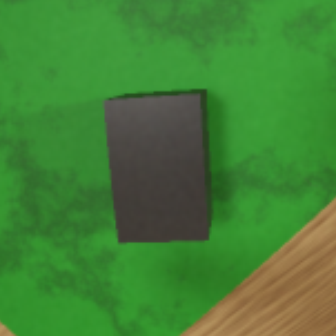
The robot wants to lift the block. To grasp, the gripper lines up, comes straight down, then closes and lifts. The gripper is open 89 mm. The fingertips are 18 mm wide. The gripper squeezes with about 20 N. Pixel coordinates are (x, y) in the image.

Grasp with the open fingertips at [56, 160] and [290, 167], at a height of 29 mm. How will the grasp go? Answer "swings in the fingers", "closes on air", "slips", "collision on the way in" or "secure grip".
secure grip
